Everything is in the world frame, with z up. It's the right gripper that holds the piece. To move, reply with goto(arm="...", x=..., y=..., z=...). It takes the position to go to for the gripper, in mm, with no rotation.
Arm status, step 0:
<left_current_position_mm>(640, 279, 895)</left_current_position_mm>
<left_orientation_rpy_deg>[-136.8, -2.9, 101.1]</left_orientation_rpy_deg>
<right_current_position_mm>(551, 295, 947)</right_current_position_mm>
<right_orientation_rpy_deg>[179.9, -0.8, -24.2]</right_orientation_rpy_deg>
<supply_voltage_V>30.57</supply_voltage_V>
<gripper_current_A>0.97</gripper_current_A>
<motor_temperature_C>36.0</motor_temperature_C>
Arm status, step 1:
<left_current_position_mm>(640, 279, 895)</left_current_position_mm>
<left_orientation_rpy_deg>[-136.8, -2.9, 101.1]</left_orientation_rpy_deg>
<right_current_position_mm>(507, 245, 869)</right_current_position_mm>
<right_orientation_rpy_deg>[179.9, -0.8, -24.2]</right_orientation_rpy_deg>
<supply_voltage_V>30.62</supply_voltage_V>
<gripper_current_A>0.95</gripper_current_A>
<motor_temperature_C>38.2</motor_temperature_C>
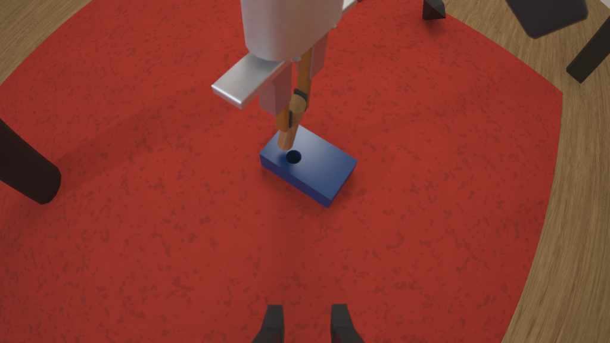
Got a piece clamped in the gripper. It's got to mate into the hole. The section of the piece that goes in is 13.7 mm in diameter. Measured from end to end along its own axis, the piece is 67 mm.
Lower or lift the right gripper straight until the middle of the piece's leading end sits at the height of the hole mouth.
goto(arm="right", x=507, y=245, z=856)
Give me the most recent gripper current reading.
0.95 A
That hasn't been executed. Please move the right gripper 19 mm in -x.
goto(arm="right", x=488, y=245, z=869)
